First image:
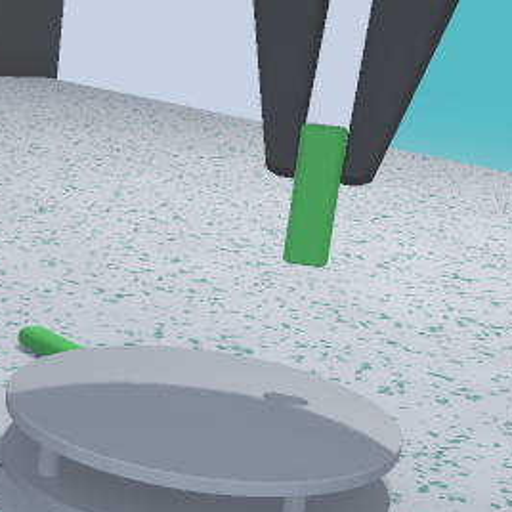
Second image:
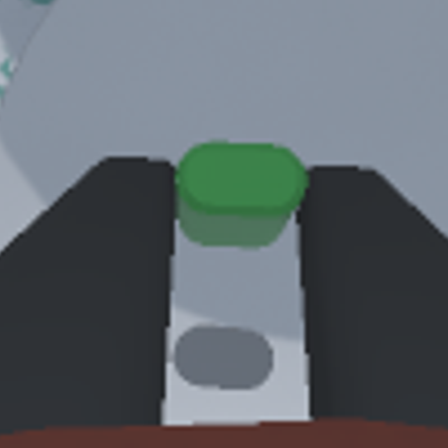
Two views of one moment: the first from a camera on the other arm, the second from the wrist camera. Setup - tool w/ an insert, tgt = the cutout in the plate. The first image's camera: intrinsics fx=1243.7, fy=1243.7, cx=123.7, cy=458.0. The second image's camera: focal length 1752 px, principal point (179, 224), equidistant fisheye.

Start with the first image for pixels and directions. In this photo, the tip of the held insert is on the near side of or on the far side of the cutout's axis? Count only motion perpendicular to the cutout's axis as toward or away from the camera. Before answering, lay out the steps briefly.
Bottom at (304, 263), cutout at (285, 399)
Gap along the axis ≈ 40.2 mm
Pushed straight in, it lands at (279, 414)
Its miss has a component of 15.9 px to the near side
Scale that way ≈ 1.16 px/mm
Offset = 15.9 / 1.16 = 13.7 mm
=> near side

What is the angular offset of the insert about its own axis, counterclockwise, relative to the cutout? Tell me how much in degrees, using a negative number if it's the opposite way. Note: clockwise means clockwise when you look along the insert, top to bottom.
3

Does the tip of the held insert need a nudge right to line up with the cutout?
yes

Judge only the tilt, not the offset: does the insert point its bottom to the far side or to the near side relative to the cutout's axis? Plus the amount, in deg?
0°

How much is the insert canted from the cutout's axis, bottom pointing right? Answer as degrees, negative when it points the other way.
1
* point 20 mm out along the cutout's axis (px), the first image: (297, 328)
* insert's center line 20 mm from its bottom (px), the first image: (316, 183)
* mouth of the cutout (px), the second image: (223, 357)
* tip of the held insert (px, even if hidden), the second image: (231, 217)
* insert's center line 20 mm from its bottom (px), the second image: (236, 196)
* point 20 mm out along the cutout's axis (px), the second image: (224, 354)
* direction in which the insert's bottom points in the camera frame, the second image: [0.00, 0.09, 1.00]
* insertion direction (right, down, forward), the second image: [0.02, 0.10, 1.00]
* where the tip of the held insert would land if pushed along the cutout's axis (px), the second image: (228, 249)
